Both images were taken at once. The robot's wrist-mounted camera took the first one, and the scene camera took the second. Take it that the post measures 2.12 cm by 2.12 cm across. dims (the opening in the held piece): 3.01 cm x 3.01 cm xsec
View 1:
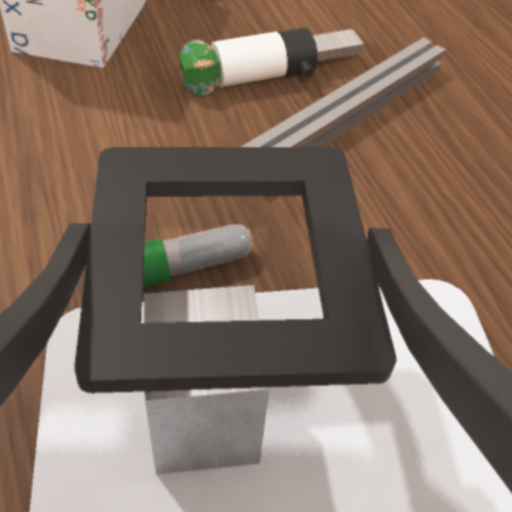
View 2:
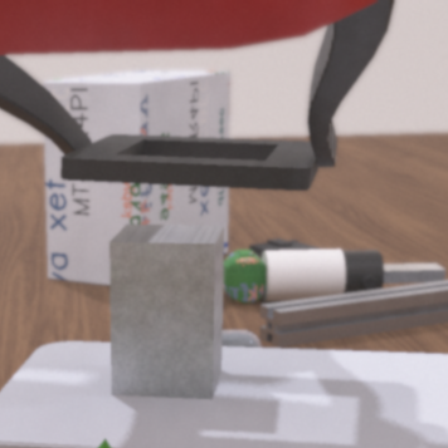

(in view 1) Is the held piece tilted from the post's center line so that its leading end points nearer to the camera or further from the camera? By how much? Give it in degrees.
0°
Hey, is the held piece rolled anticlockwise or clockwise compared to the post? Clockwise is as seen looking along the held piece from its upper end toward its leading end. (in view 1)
clockwise
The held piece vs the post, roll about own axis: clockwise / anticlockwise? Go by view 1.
clockwise
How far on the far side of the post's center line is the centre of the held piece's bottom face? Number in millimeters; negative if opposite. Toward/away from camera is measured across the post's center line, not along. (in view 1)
8.7
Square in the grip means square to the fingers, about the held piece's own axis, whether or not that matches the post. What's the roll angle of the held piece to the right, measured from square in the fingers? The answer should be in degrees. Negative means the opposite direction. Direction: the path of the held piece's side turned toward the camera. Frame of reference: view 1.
4
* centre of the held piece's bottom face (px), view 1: (229, 259)
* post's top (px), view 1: (203, 338)
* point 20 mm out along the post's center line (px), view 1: (202, 273)
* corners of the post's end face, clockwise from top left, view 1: (143, 293), (253, 285), (269, 389), (144, 400)
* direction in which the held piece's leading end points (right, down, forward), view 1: [-0.06, 0.72, 0.69]
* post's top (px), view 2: (168, 233)
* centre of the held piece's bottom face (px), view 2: (199, 169)
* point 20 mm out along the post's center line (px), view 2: (168, 136)
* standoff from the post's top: 12.2 mm
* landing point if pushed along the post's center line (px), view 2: (198, 227)
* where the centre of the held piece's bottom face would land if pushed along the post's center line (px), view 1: (228, 297)
